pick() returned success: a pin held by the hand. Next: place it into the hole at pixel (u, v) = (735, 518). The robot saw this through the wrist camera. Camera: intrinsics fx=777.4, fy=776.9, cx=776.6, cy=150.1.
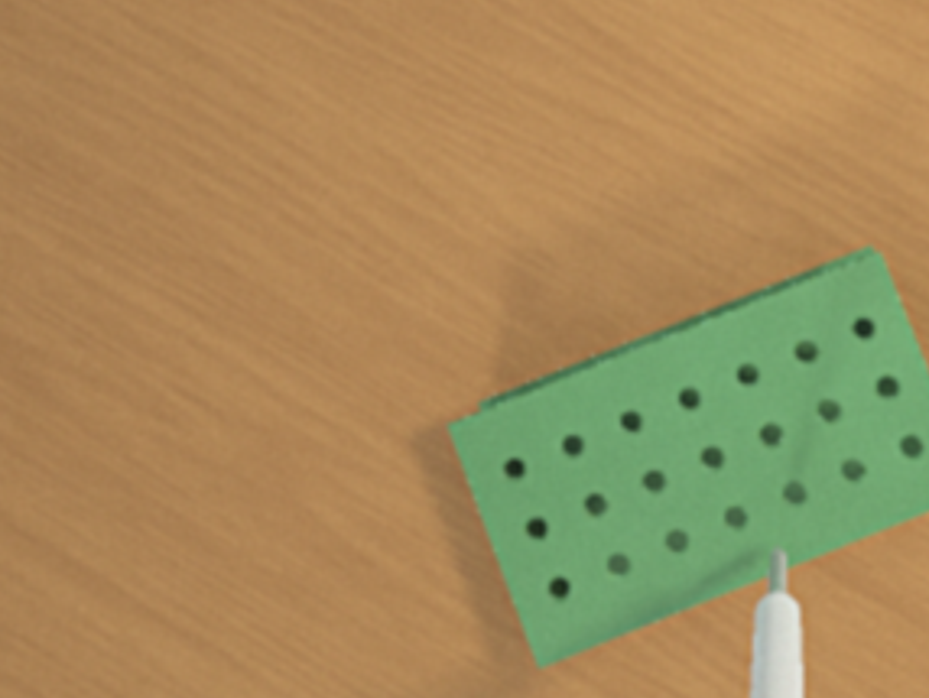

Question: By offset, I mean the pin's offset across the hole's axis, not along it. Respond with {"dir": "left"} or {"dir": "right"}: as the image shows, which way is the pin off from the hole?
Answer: {"dir": "right"}

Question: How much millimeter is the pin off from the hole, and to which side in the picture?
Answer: 13 mm to the right

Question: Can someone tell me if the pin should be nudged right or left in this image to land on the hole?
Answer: It should be nudged left.

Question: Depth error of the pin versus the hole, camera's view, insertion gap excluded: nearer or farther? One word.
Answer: farther
